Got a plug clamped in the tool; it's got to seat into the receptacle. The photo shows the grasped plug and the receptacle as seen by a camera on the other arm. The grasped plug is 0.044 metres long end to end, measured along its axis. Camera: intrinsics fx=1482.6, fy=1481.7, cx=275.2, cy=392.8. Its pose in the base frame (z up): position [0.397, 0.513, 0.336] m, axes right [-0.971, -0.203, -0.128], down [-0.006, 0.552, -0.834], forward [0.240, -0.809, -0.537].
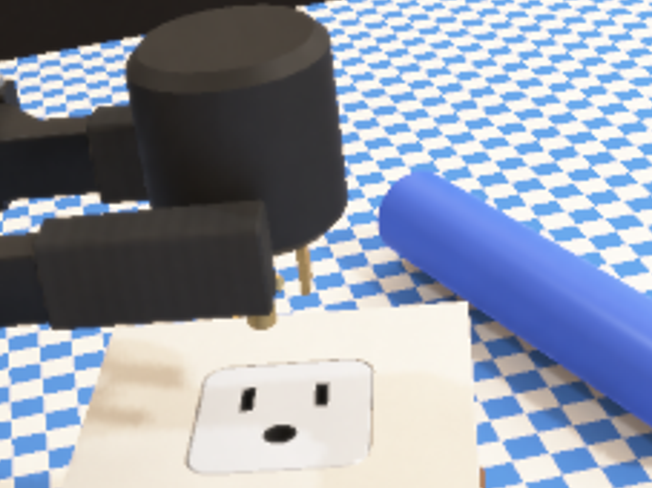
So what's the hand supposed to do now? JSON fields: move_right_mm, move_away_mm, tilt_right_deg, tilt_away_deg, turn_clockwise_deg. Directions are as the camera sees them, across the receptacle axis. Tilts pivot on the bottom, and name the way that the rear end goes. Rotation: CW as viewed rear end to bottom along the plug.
{"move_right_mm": 0.0, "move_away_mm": 0.1, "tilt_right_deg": 0, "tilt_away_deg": 0, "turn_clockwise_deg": 0}

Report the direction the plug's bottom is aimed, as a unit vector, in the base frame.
[0.00, 0.01, -1.00]

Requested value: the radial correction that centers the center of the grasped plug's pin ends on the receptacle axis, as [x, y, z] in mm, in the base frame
[0.0, -0.1, 0.0]

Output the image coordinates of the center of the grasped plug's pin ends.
(265, 305)

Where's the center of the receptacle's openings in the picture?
(282, 413)

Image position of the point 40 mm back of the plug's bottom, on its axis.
(229, 66)

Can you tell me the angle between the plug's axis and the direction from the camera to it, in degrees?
61°

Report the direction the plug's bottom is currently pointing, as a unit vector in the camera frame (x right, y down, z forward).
[0.13, 0.84, 0.53]

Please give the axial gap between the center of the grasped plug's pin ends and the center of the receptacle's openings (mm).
21.0 mm
